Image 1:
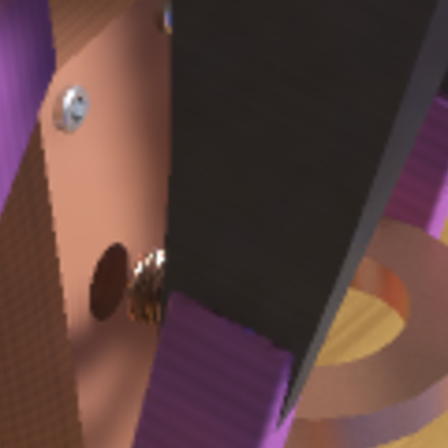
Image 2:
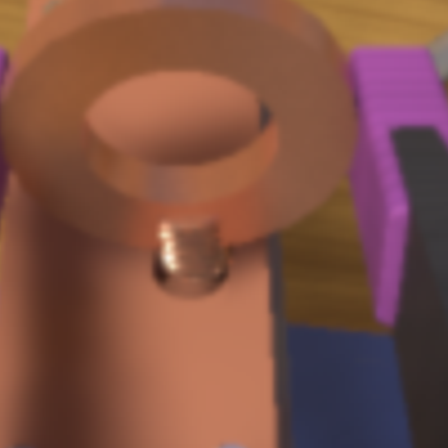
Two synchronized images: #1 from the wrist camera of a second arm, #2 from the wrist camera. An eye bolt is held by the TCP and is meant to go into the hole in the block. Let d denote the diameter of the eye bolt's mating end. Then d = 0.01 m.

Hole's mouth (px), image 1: (109, 281)
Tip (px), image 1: (142, 283)
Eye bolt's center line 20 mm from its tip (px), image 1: (283, 315)
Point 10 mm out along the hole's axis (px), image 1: (175, 297)
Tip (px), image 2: (196, 253)
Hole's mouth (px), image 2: (190, 267)
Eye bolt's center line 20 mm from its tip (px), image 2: (183, 152)
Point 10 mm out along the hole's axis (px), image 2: (188, 223)
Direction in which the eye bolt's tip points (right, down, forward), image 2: [0.09, 0.72, 0.68]
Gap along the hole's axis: 5.7 mm
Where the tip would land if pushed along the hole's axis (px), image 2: (197, 278)
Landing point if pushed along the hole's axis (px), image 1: (104, 274)
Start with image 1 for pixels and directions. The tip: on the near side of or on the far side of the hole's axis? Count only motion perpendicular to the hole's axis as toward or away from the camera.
Near side
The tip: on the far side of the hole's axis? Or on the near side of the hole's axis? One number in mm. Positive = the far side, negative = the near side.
-1.8
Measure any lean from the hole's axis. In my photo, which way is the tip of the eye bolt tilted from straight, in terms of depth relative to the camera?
Toward the camera
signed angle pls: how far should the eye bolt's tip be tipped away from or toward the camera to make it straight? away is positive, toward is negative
+3.3°
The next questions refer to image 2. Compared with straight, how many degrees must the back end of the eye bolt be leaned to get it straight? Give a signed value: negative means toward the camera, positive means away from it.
-1.9°
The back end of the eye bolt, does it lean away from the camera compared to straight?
Yes
